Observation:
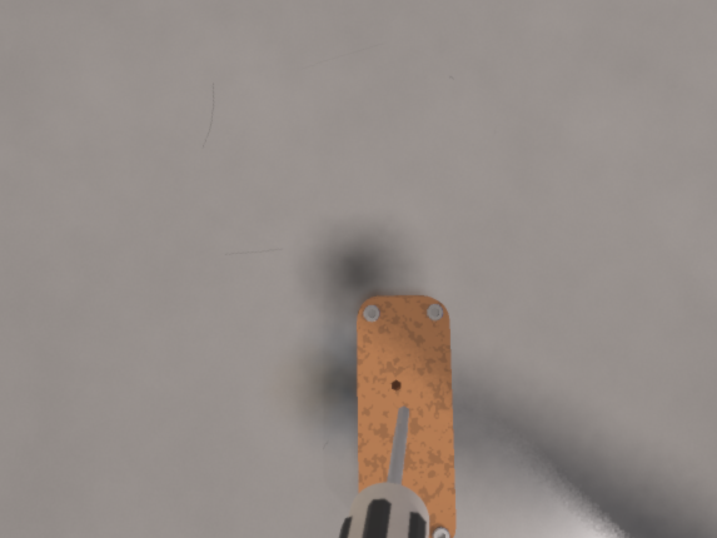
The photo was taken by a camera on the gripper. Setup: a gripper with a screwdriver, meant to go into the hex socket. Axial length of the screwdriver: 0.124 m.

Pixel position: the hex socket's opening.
[396, 385]
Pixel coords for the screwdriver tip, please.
[403, 411]
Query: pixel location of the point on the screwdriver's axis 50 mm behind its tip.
[388, 527]
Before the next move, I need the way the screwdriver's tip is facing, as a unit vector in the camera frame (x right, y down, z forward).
[0.11, -0.15, 0.98]
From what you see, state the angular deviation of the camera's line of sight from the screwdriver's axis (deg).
29°
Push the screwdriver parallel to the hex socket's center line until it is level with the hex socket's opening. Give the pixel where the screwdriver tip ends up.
[396, 385]
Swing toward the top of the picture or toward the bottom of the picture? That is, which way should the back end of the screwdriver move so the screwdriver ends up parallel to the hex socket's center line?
up
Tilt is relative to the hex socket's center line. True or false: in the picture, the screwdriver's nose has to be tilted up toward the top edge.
False
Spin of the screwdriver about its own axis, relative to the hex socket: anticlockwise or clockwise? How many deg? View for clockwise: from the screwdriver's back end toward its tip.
Unclear from this view: somewhere between 17° clockwise and 13° anticlockwise. I'd look again from closer, or from another side.
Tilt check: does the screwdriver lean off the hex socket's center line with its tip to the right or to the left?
right
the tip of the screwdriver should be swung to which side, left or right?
left
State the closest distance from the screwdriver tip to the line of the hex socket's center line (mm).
0.2 mm
